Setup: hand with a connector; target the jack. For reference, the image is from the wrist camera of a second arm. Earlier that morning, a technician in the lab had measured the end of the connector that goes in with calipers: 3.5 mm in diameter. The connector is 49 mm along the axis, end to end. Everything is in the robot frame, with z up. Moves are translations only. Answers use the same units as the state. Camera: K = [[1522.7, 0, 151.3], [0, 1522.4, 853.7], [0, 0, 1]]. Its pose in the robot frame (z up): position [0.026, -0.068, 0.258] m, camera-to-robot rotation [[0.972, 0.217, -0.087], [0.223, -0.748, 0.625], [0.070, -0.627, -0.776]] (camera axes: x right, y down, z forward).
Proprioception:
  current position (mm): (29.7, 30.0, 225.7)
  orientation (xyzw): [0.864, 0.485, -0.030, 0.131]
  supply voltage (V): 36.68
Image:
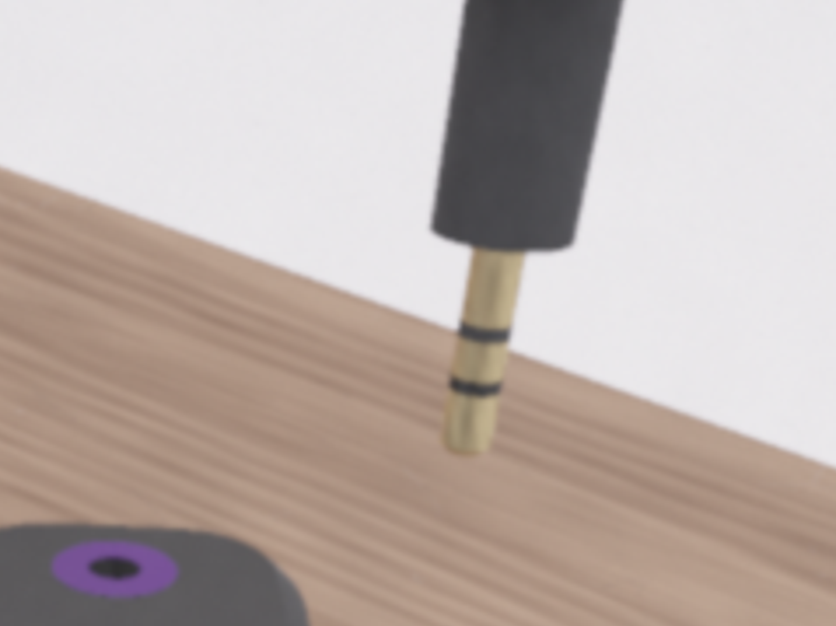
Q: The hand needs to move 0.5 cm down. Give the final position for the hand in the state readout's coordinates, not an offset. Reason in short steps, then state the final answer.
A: Now at (29.7, 30.0, 225.7)
Move by (0.0, 0.0, -5.0)
x: 29.7 + 0.0 = 29.7
y: 30.0 + 0.0 = 30.0
z: 225.7 - 5.0 = 220.7
Answer: (29.7, 30.0, 220.7)
